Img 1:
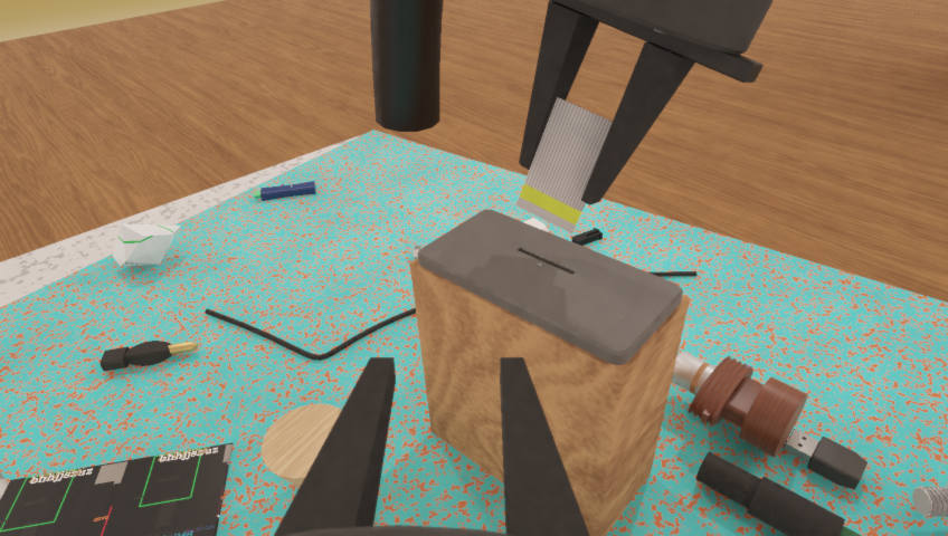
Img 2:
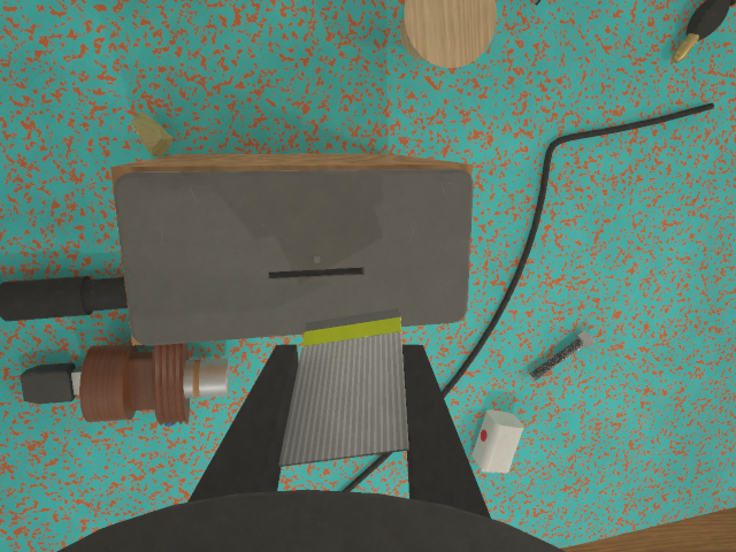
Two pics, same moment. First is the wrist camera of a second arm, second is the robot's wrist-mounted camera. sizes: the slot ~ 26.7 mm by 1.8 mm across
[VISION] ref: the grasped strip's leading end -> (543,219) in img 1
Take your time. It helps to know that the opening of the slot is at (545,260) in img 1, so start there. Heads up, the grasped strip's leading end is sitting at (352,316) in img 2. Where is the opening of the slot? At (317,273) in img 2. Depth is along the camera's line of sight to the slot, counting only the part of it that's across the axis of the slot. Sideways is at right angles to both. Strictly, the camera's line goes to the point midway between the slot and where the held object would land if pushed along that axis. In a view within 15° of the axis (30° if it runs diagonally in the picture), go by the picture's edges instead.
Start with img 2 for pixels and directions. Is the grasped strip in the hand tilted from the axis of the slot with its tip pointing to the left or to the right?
Right
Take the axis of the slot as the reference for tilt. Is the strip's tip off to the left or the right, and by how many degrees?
The right, 17°
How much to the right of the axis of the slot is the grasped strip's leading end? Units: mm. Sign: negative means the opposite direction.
+4
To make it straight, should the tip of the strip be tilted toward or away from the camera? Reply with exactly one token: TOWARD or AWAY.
AWAY
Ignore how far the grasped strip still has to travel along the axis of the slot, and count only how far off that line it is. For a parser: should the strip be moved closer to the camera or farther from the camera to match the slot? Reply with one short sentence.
It should be moved closer to the camera.
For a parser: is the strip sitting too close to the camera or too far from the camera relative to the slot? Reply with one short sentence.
It is too far from the camera.
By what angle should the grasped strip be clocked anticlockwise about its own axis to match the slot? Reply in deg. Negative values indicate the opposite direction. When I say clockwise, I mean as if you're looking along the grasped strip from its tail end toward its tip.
-13
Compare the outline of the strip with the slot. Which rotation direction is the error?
Counterclockwise
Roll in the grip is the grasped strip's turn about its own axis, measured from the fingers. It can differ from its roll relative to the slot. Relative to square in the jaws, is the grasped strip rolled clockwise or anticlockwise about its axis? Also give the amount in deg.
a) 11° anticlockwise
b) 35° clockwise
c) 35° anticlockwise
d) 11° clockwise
a
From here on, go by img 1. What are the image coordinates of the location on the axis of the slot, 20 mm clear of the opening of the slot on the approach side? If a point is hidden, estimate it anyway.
(547,217)
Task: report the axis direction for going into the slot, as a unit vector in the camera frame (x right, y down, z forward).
[0.04, 0.81, 0.59]
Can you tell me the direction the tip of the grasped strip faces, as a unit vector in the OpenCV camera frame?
[-0.30, 0.82, 0.49]
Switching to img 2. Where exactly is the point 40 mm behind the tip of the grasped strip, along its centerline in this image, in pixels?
(344,433)
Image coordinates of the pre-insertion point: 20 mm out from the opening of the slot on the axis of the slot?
(325,293)
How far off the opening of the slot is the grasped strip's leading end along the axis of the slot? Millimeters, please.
11 mm
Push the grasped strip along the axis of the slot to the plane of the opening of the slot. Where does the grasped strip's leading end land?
(346,303)
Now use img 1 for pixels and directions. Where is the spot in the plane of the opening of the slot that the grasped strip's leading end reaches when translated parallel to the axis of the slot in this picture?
(542,242)
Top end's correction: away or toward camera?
toward
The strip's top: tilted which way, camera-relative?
Away from the camera.
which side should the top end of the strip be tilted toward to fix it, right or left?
left
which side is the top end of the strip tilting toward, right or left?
right
